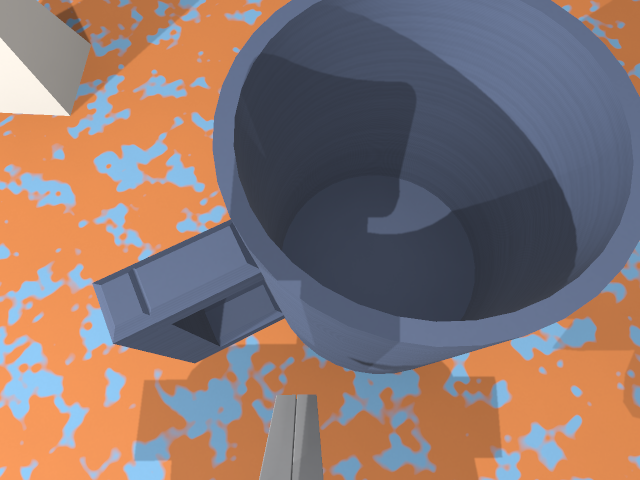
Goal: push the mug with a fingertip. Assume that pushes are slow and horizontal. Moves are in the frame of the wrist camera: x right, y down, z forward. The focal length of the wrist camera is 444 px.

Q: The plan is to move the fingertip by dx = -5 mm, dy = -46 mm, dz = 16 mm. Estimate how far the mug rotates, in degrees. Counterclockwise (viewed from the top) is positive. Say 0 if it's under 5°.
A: -32
